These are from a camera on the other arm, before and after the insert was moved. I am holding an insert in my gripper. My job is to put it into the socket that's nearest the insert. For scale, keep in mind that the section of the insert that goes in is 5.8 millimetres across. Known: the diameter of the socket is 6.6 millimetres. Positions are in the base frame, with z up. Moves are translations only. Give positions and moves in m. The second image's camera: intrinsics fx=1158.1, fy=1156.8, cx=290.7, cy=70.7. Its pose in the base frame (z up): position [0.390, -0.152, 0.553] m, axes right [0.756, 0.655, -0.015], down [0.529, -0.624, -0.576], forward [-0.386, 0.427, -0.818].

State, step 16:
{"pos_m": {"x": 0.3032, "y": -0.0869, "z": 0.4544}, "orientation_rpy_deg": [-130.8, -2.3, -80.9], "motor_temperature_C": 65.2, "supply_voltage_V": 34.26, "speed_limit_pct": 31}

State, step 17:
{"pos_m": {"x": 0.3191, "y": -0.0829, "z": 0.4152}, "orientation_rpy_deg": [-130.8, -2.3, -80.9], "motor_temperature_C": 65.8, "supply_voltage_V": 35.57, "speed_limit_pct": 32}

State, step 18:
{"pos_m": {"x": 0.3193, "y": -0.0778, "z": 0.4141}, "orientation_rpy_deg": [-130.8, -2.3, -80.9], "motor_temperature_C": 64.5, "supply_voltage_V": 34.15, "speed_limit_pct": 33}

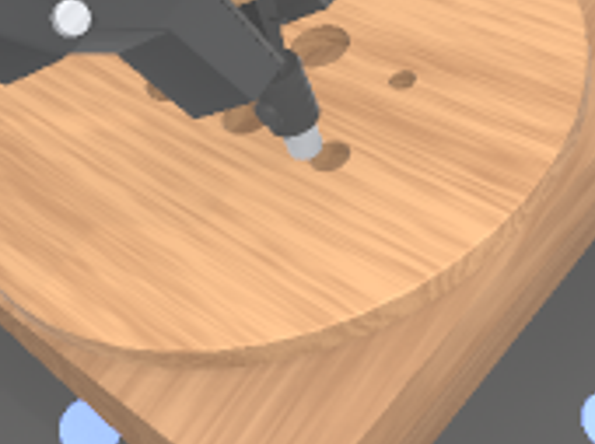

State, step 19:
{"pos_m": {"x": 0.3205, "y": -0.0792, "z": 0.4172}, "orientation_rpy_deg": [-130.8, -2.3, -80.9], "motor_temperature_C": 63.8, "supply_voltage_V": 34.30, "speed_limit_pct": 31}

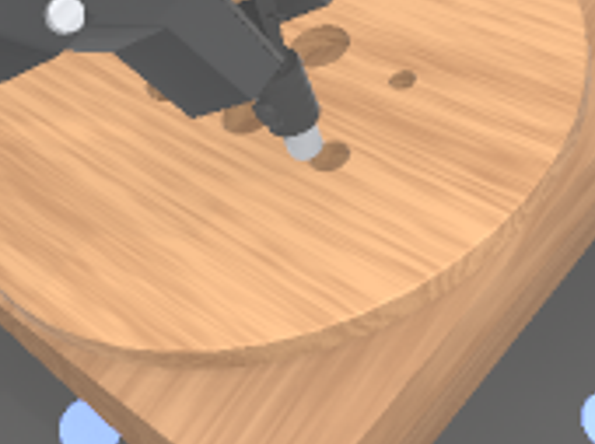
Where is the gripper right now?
{"x": 0.3205, "y": -0.0792, "z": 0.4172}
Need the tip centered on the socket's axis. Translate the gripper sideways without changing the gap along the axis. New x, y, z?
{"x": 0.3226, "y": -0.0771, "z": 0.4179}
